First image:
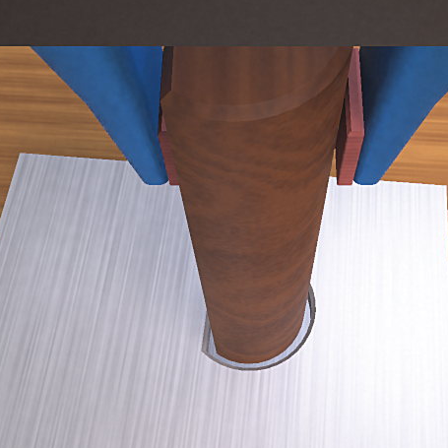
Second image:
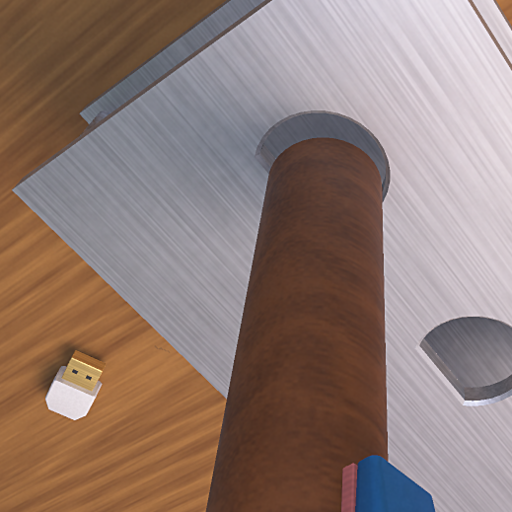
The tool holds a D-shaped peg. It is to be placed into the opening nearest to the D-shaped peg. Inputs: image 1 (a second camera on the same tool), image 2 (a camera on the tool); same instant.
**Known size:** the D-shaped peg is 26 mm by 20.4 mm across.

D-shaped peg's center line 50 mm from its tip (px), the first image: (245, 233)

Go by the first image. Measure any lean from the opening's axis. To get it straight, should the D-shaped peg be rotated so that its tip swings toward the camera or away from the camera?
Toward the camera
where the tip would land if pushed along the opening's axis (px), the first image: (249, 312)
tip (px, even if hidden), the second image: (324, 184)
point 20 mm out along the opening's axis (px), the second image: (310, 220)

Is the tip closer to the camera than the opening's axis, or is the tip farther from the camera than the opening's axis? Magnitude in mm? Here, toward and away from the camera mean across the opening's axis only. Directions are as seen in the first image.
closer, 2 mm
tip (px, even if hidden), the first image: (249, 309)
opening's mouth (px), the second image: (321, 174)
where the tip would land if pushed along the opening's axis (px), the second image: (326, 179)

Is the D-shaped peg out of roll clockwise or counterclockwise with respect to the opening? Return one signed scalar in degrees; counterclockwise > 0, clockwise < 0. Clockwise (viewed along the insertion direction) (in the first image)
5

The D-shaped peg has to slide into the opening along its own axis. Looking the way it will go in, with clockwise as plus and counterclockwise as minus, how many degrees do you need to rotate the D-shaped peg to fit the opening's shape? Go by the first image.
+5°
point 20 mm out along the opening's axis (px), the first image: (248, 271)
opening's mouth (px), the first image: (250, 305)

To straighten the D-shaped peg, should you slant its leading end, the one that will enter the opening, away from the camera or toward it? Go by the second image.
away

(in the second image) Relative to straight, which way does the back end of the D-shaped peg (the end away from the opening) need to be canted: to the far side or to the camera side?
Camera side
